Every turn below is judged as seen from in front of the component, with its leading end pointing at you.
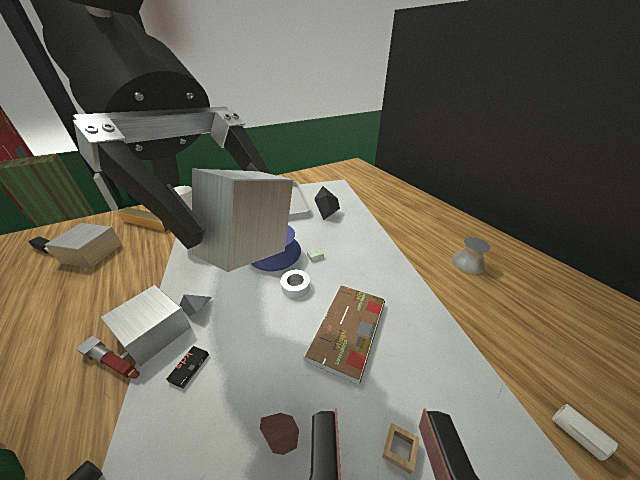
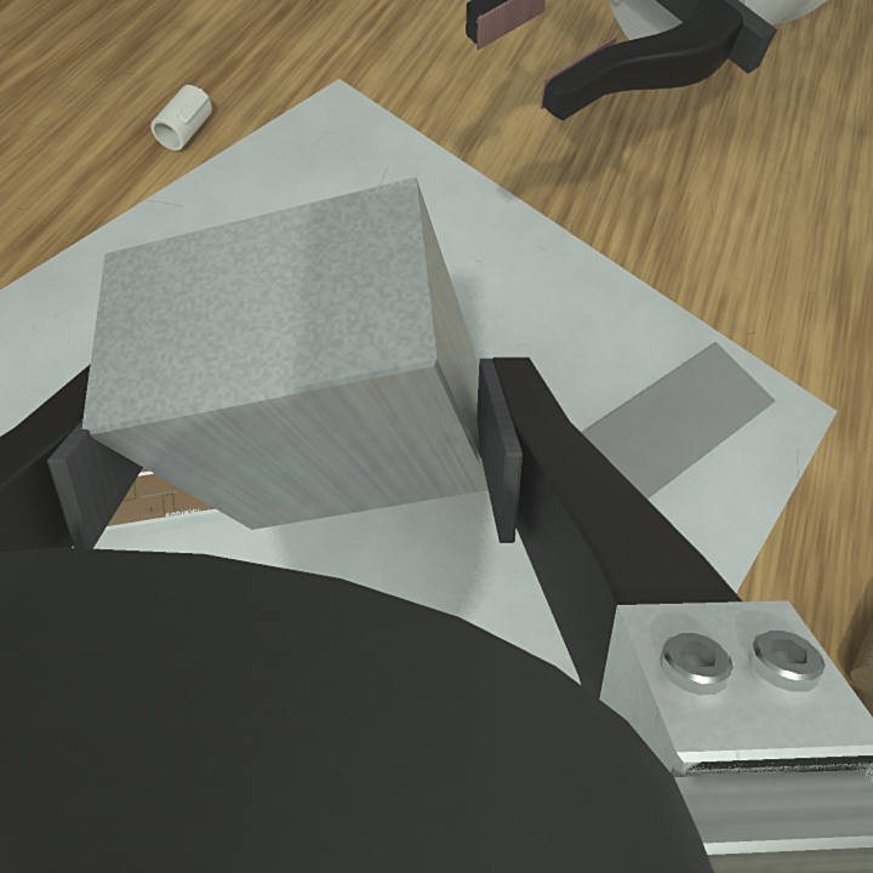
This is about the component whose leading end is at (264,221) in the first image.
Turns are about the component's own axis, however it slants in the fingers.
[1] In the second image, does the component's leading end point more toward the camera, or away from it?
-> Away

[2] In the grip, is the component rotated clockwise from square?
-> Yes
